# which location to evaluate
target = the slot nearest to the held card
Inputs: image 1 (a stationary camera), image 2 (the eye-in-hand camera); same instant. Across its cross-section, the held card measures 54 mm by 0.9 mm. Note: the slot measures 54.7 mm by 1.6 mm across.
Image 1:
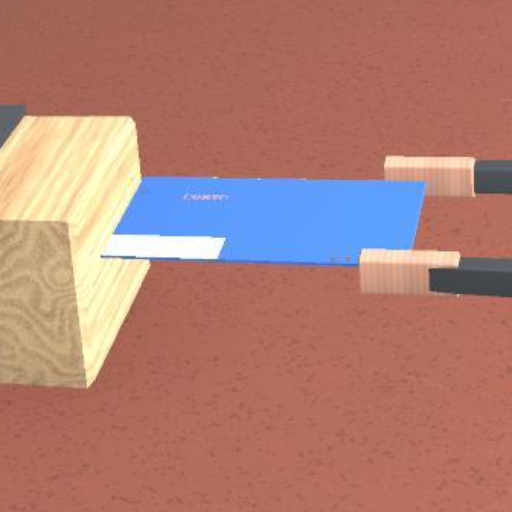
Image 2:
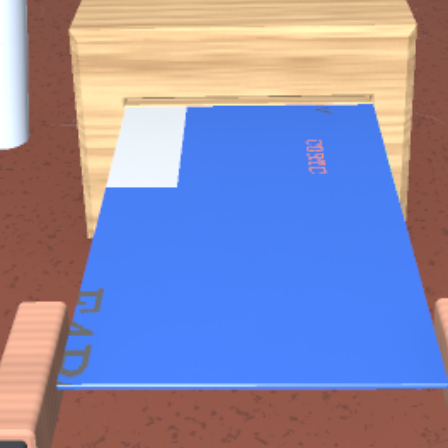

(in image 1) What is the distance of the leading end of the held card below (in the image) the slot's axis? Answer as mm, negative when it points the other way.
-0.2
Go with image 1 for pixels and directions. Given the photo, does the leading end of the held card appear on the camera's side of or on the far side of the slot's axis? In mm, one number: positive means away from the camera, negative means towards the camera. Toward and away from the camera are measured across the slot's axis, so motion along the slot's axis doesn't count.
0.1
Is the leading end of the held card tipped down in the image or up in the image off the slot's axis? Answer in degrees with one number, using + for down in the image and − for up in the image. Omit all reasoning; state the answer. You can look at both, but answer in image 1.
0
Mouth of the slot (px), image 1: (113, 216)
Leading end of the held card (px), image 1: (122, 215)
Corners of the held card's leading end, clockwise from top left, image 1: (142, 178), (142, 181), (101, 255), (101, 252)
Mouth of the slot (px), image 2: (248, 101)
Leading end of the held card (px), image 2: (249, 107)
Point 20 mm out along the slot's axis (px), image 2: (248, 145)
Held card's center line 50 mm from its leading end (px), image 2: (250, 237)
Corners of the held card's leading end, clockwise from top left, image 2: (132, 106), (366, 103), (366, 107), (132, 110)
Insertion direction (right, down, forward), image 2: [0.02, -0.39, 0.92]
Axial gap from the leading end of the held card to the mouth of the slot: 2.8 mm
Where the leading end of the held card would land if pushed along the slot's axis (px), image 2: (249, 101)
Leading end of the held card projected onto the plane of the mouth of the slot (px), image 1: (113, 215)
